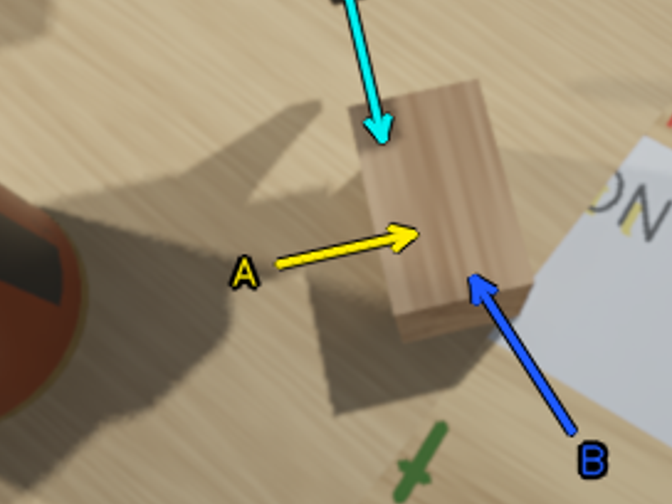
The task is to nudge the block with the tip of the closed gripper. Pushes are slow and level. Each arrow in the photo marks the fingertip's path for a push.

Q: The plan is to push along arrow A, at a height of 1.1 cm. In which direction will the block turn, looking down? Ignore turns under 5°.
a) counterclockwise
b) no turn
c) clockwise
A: b
